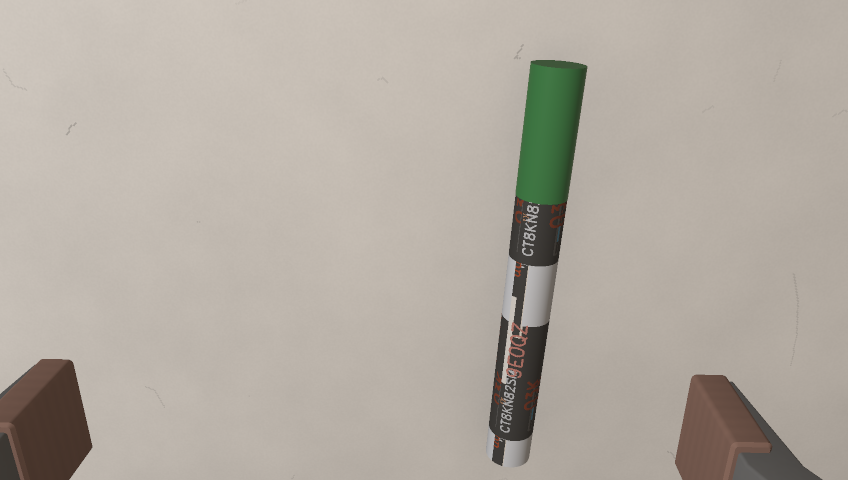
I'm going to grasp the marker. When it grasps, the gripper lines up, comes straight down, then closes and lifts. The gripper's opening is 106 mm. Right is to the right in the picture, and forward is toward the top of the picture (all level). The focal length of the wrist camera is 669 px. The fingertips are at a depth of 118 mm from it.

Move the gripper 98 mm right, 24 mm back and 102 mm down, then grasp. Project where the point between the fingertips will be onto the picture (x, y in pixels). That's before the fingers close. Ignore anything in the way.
(708, 282)

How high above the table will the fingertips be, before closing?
7 mm

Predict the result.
A finger hits the marker on the way in.

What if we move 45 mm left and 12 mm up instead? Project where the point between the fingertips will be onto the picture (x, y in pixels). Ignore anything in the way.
(100, 451)
